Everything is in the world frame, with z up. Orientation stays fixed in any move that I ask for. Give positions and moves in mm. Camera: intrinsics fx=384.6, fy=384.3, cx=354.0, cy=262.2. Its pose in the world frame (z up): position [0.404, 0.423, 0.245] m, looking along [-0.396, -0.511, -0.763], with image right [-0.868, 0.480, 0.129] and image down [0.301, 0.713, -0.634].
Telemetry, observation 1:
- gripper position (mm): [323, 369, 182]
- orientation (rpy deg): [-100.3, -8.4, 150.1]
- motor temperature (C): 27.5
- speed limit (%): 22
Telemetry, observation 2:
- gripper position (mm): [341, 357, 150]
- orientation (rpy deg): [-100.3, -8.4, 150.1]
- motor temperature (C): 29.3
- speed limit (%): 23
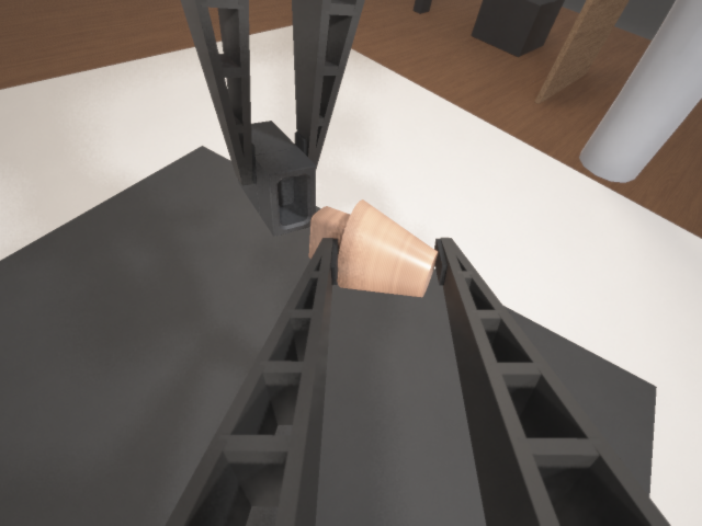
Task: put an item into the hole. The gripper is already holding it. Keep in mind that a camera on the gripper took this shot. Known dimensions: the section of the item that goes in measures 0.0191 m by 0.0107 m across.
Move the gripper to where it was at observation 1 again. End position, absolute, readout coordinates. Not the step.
[323, 369, 182]
